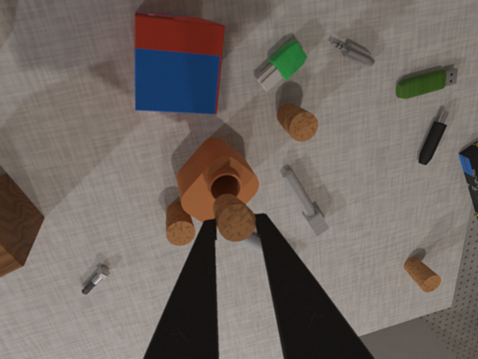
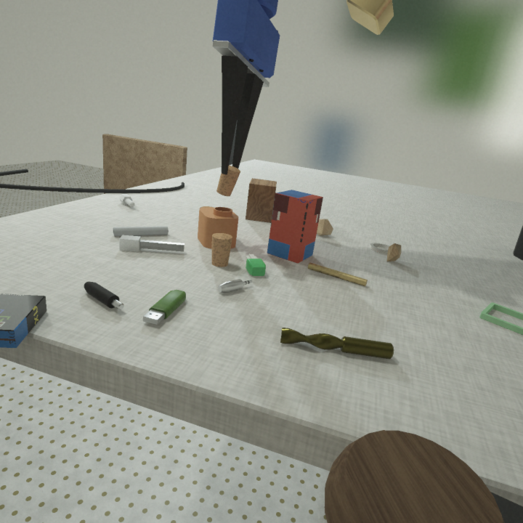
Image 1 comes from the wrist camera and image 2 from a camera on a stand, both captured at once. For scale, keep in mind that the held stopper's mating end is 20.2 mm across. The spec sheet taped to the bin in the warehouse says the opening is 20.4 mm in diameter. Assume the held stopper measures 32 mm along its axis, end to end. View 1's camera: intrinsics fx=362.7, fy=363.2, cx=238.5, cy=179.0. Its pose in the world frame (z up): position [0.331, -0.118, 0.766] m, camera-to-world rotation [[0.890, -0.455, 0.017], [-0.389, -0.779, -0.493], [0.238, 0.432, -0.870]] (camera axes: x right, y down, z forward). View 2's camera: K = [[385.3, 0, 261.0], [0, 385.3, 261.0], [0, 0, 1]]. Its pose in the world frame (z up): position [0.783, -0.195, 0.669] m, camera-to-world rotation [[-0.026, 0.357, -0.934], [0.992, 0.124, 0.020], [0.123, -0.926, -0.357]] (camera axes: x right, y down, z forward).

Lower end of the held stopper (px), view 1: [226, 207]
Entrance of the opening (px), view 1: [225, 188]
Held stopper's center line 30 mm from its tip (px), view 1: [236, 222]
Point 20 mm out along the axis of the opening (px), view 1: [232, 203]
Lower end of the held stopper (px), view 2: [223, 193]
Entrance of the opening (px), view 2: [223, 209]
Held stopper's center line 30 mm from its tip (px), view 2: [231, 170]
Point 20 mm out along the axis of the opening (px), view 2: [224, 192]
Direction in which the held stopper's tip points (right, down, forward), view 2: [-0.35, 0.84, 0.41]
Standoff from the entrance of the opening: 19 mm
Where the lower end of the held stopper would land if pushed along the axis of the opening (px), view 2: [222, 208]
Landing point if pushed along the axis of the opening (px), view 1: [221, 193]

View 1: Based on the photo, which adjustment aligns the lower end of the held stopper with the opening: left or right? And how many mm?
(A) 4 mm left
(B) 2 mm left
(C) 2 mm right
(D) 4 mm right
D

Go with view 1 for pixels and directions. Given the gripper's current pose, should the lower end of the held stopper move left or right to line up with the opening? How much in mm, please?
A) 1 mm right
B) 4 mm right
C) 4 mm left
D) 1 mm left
B

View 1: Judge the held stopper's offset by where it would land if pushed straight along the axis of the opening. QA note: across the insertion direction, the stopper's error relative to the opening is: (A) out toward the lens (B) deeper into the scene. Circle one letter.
B

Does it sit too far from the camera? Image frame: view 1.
Yes.

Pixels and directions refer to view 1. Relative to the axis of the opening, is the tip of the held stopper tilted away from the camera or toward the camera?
Away

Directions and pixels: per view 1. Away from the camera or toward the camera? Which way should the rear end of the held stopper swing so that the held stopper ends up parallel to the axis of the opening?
Away
